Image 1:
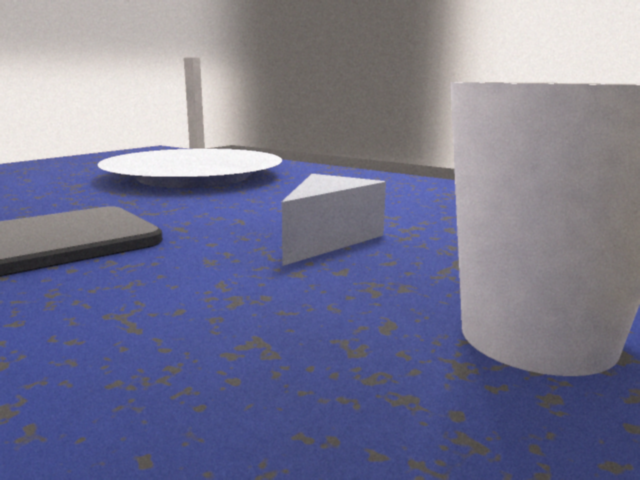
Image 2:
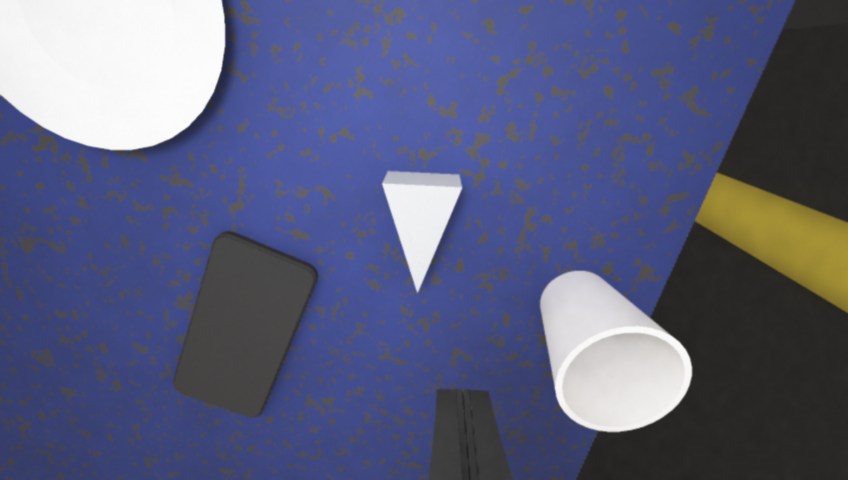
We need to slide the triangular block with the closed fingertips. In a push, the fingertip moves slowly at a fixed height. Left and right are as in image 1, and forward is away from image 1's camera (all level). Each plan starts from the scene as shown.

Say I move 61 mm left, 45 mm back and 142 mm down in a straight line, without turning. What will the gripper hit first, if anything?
Nothing

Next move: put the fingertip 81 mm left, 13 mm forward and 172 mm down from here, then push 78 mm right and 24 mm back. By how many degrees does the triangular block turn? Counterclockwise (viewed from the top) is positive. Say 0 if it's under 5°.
56

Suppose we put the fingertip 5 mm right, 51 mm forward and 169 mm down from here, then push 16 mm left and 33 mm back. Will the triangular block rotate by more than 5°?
No

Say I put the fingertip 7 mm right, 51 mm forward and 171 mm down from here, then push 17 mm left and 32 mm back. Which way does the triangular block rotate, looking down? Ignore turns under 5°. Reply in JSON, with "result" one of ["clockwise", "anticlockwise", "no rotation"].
{"result": "no rotation"}

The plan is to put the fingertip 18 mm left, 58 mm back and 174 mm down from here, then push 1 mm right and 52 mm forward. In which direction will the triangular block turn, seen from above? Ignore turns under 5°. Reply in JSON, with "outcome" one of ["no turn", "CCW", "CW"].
{"outcome": "CW"}

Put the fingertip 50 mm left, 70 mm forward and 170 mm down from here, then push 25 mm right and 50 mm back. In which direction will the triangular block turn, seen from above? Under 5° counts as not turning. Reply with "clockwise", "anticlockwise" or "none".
clockwise
